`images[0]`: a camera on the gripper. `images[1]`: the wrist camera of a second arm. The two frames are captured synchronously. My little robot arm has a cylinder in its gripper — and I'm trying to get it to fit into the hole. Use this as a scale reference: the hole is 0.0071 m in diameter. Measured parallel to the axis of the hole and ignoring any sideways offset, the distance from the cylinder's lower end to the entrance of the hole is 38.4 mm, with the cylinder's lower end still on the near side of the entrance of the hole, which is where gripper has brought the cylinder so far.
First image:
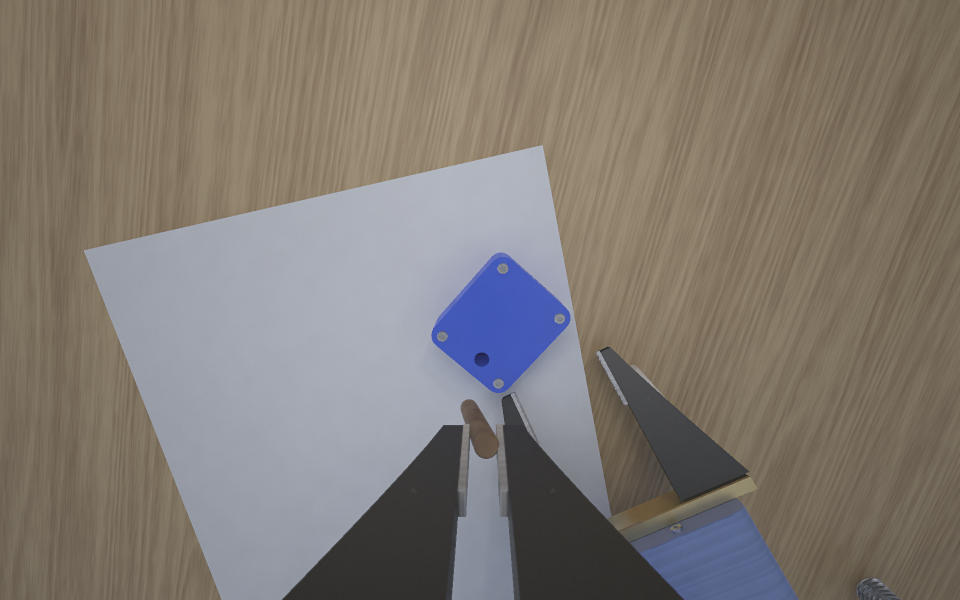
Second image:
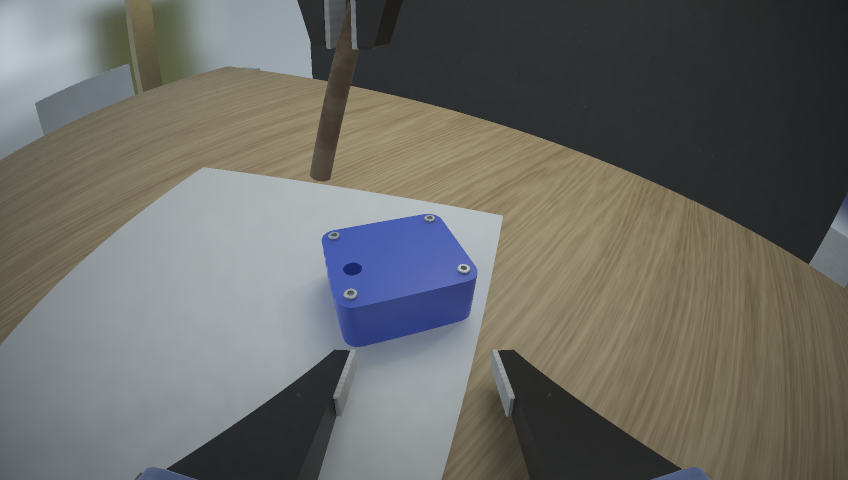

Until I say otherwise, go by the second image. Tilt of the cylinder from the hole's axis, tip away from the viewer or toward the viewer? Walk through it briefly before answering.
If it were straight, the cylinder would be seen about 64° from end-on
It's seen about 71° from end-on
Its tail end leans 71 - 64 = 7° away from the viewer, so its tip points toward the viewer
So: Toward
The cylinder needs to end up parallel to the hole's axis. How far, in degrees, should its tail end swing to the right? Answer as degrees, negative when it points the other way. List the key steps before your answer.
Tip at (319, 178)
30 mm back along its center line: (340, 80)
If it were straight, that would be at (310, 80)
The difference has a component of 29.7 px to the right
At about 3.62 px/mm, that's 29.7 / 3.62 = 8.2 mm
Its tail end leans asin(8.2 / 30) = 16° that way, so its tip points to the left
So: -16
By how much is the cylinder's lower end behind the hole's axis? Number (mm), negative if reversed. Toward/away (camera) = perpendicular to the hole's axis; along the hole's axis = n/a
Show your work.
The second image: tip at (319, 178), hole at (352, 268)
The first image: tip at (468, 407), hole at (481, 359)
Let g be the gap along the axis, d the offset away from the second image's camera, and s the offset to the right in the second image
s ≈ -7.2 mm
In the second image it looks 28.3 mm out along the axis: 0.75 g + 0.66 d + 0.02 s = 28.3
In the first image it looks 18.0 mm out along the axis: 0.34 g - 0.68 d - 0.66 s = 18.0
Solving: g = 38.2 mm, d = -0.4 mm
So: -0.4
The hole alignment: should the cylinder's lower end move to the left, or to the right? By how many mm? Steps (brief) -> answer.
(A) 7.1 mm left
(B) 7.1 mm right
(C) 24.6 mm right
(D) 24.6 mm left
Tip at (319, 178), hole at (352, 268)
Gap along the axis ≈ 38.4 mm
Pushed straight in, it lands at (333, 272)
Its miss has a component of 19.4 px to the left
Scale that way ≈ 2.72 px/mm
Offset = 19.4 / 2.72 = 7.1 mm
So: B
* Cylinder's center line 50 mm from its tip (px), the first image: (485, 442)
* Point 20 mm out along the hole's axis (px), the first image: (481, 375)
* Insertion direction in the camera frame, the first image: [0.00, -0.18, 0.98]
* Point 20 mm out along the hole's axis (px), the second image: (347, 223)
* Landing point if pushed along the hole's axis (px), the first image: (471, 370)
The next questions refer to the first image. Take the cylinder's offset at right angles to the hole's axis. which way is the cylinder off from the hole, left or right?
left
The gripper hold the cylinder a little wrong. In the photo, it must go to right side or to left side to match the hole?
Right side
